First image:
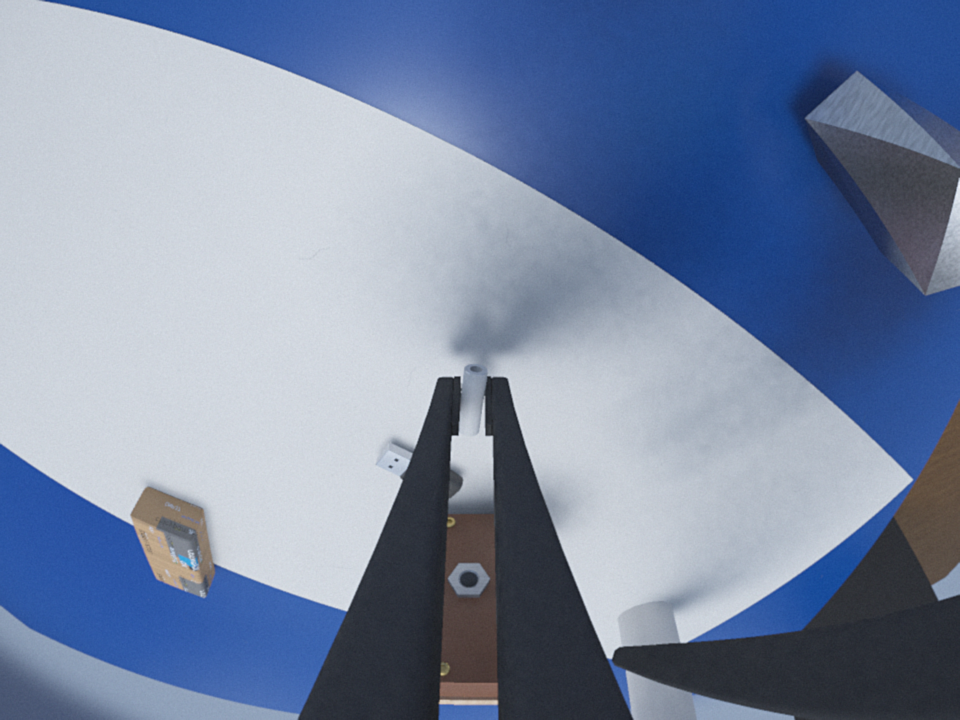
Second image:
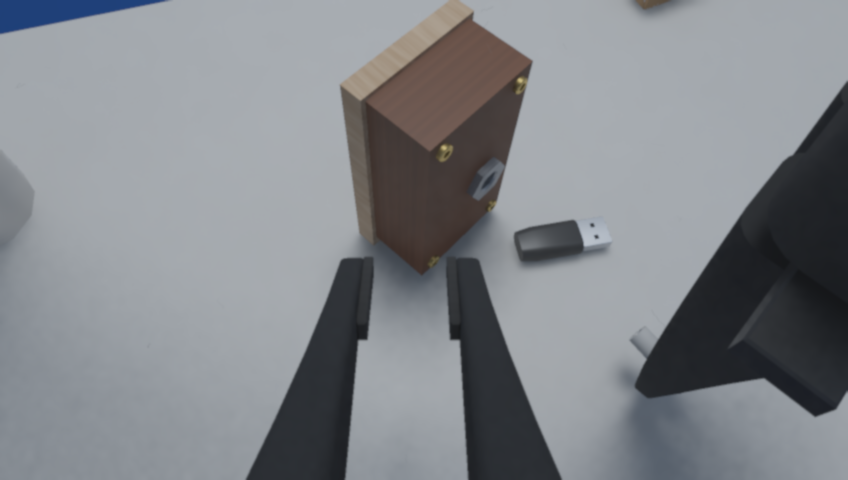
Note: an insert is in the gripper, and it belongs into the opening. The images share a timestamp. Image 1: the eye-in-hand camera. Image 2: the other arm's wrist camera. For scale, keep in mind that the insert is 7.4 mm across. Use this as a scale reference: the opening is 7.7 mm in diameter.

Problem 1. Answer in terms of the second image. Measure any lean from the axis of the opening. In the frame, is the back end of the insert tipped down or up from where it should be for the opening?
down
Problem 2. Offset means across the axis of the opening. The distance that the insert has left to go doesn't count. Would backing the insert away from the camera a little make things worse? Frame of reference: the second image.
Yes
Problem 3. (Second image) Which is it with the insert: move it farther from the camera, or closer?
Move it closer to the camera, 16 mm.
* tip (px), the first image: [468, 429]
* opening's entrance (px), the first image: [468, 578]
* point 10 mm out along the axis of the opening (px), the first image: [468, 567]
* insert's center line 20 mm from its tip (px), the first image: [474, 378]
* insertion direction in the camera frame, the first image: [0.00, 0.82, 0.57]
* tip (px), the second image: [637, 332]
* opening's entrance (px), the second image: [489, 181]
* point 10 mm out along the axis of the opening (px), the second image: [511, 198]
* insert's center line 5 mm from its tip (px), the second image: [647, 344]
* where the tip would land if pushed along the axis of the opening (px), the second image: [481, 210]
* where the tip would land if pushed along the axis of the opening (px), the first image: [471, 541]
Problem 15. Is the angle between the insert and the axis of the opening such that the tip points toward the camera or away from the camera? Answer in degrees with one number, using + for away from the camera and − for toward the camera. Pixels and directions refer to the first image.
-7
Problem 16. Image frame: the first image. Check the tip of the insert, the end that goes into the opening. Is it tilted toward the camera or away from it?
Toward the camera
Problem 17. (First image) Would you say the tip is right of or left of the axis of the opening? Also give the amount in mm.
right, 1 mm
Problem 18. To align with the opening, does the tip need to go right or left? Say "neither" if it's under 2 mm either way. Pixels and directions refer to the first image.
neither
